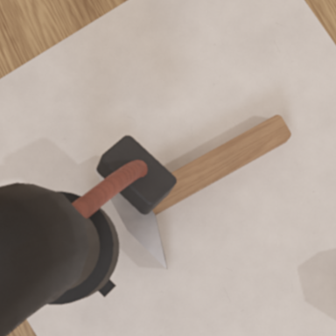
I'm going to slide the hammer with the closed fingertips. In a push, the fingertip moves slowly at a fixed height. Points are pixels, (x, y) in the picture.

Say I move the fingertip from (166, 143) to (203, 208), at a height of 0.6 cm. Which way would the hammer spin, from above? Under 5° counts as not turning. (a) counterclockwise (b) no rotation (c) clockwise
c
